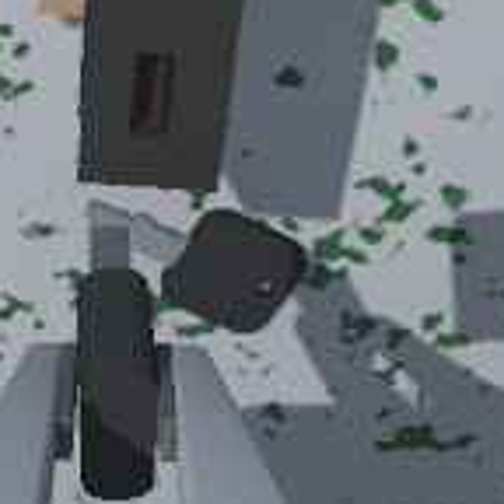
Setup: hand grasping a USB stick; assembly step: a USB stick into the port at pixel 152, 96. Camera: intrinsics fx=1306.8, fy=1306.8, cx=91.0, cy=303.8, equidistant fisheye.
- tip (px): (108, 264)
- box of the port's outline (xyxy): [128, 52, 176, 139]
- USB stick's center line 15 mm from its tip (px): (113, 347)
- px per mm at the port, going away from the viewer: 6.8
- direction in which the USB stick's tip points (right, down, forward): [-0.02, -0.64, 0.77]
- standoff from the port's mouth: 21.0 mm
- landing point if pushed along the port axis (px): (110, 170)

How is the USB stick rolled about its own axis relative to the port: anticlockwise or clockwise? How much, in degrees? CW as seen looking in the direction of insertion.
anticlockwise, 4°

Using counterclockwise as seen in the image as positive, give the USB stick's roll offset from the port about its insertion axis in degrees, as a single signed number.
4

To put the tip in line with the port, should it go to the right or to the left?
right

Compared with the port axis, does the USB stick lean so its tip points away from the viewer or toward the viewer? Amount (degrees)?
toward, 1°

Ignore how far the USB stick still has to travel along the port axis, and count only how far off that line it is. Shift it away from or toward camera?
Toward

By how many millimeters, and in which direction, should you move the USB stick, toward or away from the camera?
11.2 mm toward the camera
